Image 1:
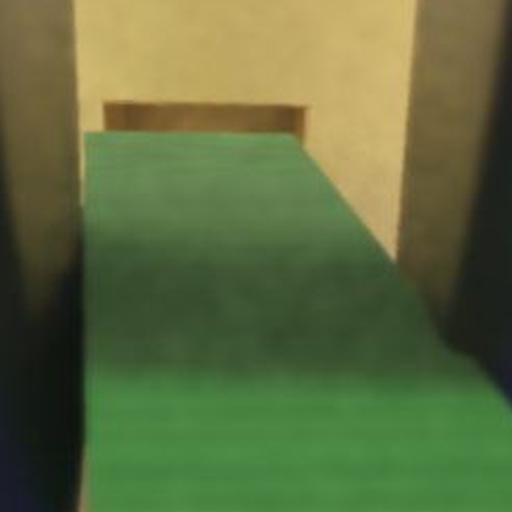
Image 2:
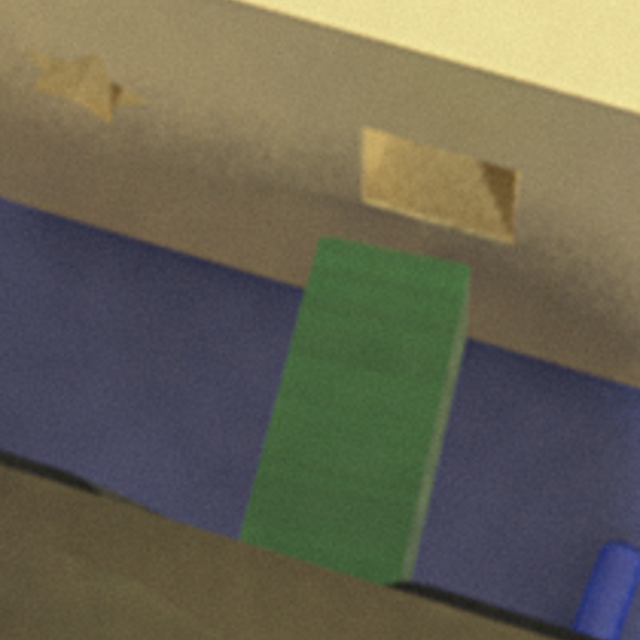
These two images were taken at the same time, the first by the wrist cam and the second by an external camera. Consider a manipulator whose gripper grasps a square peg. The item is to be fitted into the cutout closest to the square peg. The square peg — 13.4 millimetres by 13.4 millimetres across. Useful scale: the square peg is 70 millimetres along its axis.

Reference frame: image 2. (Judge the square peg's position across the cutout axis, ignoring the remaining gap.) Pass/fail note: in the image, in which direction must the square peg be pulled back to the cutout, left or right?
Right
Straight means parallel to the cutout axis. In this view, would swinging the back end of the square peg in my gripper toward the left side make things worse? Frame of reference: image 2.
No
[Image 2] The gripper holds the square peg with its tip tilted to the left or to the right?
The tip is tilted to the left.
